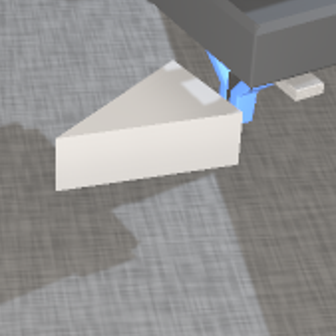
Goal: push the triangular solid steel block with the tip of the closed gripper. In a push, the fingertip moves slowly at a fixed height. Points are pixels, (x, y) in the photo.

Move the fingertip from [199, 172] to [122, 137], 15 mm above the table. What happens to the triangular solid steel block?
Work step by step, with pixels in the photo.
In the photo, it goes mostly left.
The center of mass is at [156, 128].
The push's line passes below the center of mass.
Pushing left, below the center of mass, turns it clockwise.
Answer: It slides, and turns clockwise by about 30° (seen from above).
